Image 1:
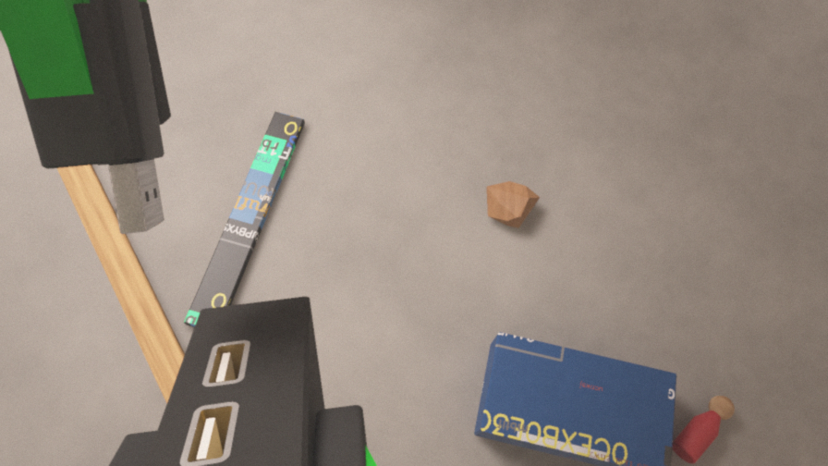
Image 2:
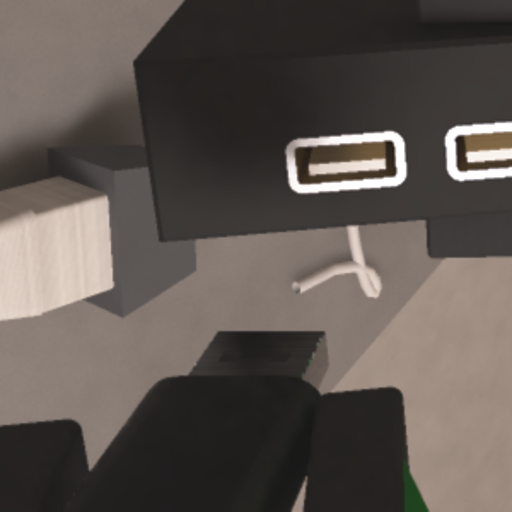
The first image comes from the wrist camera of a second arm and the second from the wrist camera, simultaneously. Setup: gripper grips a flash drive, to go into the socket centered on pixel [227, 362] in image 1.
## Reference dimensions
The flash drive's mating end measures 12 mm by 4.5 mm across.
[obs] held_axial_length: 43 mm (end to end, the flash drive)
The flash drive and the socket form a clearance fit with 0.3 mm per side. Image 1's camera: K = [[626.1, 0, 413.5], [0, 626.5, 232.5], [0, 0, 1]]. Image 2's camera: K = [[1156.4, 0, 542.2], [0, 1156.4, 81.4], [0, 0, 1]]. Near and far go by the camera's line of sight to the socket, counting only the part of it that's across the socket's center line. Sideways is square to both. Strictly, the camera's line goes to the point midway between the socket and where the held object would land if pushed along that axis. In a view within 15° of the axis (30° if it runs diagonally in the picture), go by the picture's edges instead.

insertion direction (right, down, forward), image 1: [0.06, 0.93, 0.36]
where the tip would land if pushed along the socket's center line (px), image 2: [293, 251]
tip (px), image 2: [273, 348]
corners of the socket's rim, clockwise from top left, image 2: [293, 147], [395, 139], [398, 177], [297, 185]
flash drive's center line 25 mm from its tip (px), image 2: [190, 493]
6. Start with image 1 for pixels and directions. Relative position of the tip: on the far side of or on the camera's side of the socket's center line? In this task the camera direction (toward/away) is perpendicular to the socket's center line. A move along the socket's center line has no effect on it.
far side
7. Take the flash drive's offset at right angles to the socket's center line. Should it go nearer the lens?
Yes
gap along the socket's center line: 25 mm
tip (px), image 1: [143, 227]
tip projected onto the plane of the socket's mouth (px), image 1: [172, 348]
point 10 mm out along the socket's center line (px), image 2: [342, 191]
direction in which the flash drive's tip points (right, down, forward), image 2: [0.07, -0.29, 0.96]
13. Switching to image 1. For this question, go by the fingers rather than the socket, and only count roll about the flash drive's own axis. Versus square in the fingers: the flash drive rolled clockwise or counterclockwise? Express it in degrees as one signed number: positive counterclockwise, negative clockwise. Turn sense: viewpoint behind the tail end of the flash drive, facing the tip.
0
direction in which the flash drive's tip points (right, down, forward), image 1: [0.09, 0.98, 0.18]
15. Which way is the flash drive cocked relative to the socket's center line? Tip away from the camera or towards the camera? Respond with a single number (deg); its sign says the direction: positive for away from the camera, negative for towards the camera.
-10
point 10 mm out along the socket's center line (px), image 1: [218, 314]
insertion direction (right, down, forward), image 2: [-0.12, -0.28, 0.95]
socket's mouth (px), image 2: [346, 162]
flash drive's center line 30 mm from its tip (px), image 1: [113, 55]
